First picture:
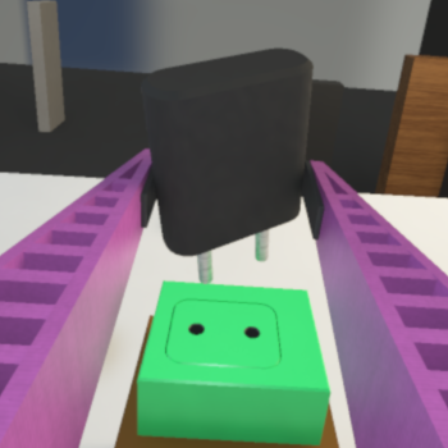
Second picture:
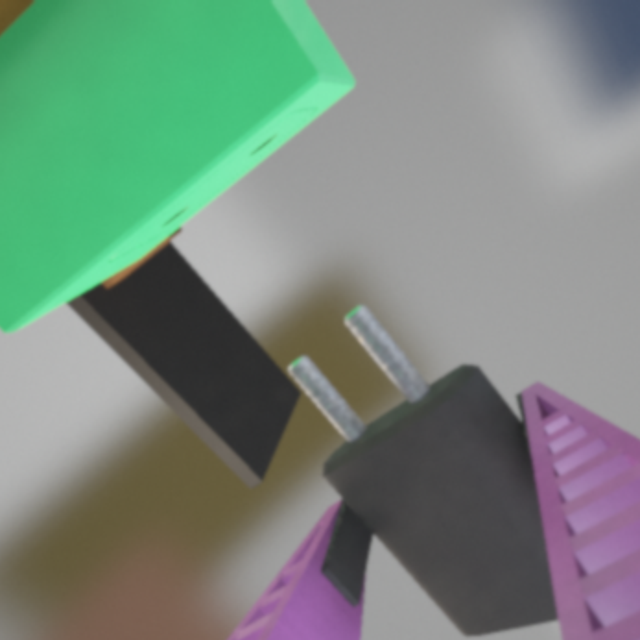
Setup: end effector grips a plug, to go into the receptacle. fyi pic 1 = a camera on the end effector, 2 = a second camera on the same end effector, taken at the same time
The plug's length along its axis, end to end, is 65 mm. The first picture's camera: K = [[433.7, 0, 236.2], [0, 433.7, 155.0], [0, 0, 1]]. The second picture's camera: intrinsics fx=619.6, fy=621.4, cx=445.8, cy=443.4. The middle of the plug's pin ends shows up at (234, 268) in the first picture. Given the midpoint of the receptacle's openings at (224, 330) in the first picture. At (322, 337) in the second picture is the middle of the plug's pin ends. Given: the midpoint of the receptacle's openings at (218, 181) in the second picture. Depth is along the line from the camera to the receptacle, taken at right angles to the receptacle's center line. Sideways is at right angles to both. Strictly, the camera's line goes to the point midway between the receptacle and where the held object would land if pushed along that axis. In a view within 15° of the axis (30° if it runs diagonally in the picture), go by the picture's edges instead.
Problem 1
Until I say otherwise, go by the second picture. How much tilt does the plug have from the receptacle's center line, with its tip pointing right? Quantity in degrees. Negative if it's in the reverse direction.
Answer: -1
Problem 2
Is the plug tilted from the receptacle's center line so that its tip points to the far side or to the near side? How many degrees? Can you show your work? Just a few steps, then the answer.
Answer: If it were straight, the plug would be seen about 101° from end-on
It's seen about 88° from end-on
Its back end leans 101 - 88 = 13° to the near side, so its tip points to the far side
Answer: far side, 13°
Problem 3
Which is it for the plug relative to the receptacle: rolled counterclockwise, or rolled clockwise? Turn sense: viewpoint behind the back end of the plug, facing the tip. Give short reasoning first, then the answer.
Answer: Across its tip, its midline runs from (315, 343) to (329, 332)
Matched to the receptacle, that would run from (319, 340) to (325, 335)
So it's rolled about 27° counterclockwise
Answer: counterclockwise
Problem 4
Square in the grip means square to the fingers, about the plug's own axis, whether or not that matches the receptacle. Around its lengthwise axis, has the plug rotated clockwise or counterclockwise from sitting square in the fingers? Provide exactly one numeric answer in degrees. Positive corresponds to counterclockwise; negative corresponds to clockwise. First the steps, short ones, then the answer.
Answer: Across its tip, its midline runs from (315, 343) to (329, 332)
Square in the fingers, that would run from (319, 340) to (325, 335)
So it's rolled about 28° counterclockwise
Answer: +28
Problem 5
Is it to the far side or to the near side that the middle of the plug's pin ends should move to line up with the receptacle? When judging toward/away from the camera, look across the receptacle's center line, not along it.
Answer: far side
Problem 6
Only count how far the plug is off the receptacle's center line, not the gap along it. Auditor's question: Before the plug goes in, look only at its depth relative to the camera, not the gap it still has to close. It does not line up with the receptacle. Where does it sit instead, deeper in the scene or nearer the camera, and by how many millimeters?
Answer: Nearer the camera, 3.9 mm
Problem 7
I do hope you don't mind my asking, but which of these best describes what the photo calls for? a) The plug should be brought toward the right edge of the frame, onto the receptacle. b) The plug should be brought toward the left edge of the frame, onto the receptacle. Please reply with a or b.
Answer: a
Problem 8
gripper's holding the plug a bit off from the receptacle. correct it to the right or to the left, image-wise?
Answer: to the right
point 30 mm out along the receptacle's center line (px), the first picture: (230, 256)
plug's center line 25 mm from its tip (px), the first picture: (233, 205)
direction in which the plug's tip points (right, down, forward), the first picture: [0.01, 0.84, 0.54]
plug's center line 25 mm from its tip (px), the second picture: (412, 446)
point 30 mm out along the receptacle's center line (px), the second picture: (336, 330)
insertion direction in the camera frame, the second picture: [-0.55, -0.72, -0.43]
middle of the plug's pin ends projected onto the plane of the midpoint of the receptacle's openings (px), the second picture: (203, 190)
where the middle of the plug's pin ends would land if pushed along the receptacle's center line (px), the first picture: (228, 340)
